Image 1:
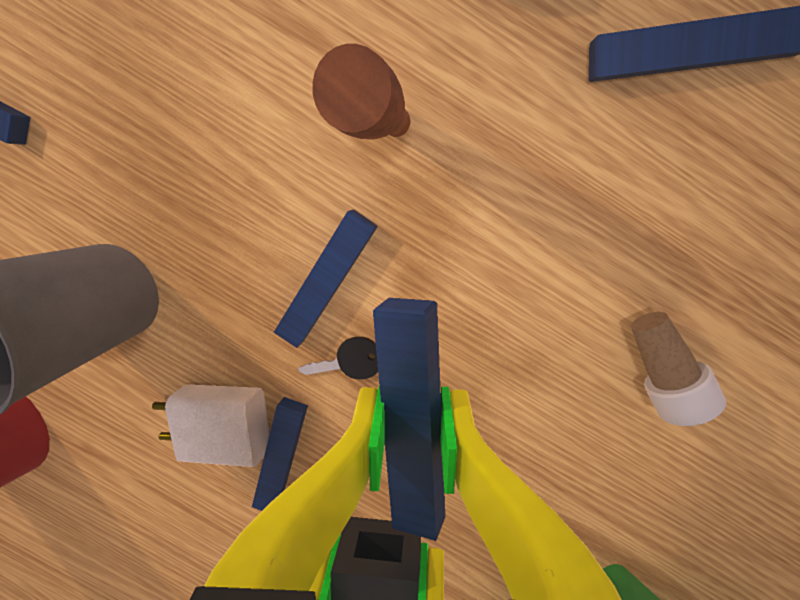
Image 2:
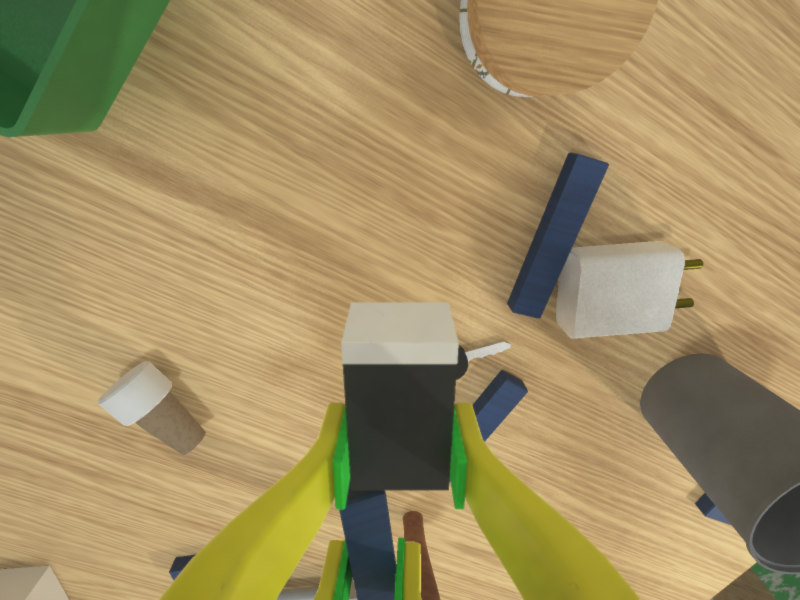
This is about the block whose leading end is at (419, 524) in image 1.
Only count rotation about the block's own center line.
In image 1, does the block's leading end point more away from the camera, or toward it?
away

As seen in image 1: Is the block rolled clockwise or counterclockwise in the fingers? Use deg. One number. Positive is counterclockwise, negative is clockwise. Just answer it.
-20

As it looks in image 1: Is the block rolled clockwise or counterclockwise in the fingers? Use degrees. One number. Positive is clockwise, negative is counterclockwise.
20

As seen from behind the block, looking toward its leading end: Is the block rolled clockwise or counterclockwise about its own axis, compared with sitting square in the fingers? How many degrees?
20° clockwise

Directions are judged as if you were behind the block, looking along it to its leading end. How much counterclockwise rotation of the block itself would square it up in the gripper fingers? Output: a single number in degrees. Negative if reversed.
20
